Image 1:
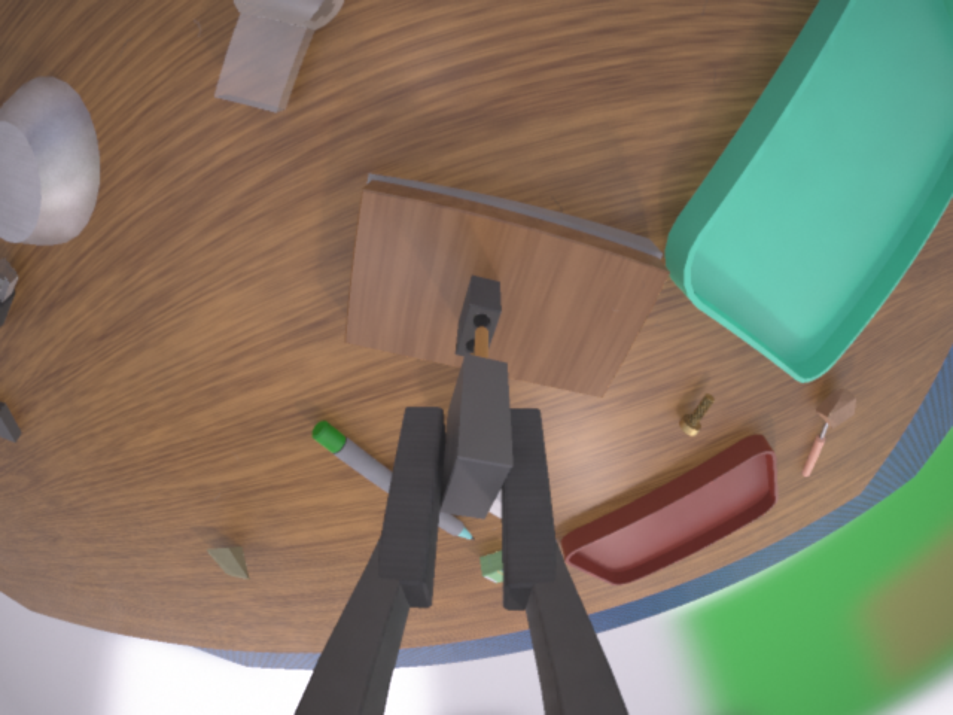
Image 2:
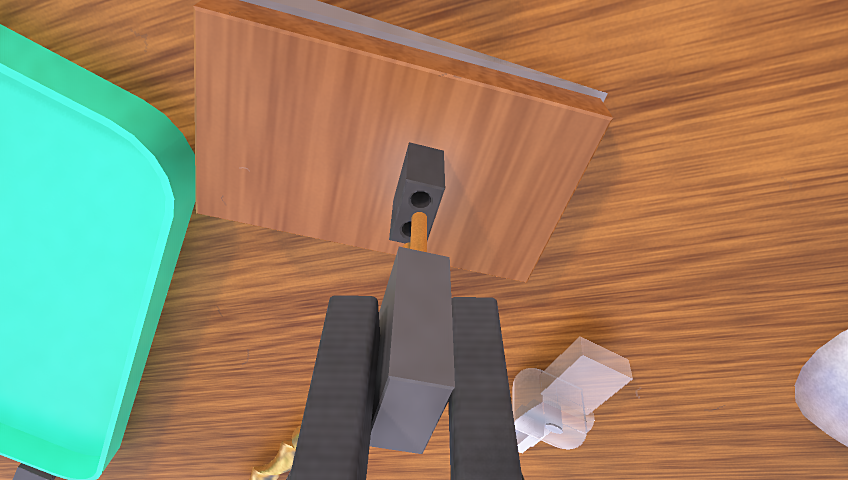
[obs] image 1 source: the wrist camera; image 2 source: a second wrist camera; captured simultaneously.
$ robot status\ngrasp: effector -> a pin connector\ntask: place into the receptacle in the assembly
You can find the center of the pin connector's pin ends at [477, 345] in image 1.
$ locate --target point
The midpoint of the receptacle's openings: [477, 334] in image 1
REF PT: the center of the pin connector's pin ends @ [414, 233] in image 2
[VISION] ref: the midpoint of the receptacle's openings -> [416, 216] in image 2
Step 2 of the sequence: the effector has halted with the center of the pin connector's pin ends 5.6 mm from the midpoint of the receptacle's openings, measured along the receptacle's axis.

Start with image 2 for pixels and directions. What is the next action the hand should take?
It's lined up and straight, so guide it straight in.
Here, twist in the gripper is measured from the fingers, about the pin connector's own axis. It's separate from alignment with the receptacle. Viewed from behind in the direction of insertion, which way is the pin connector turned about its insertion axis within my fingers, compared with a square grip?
Clockwise
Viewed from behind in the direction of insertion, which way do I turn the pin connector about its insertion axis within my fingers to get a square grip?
Anticlockwise
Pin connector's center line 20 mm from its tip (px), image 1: [475, 401]
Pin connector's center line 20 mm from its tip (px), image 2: [411, 302]
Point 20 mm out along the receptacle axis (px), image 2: [413, 279]
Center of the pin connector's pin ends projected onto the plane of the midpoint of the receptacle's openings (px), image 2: [415, 218]
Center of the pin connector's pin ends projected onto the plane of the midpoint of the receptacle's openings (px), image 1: [478, 332]
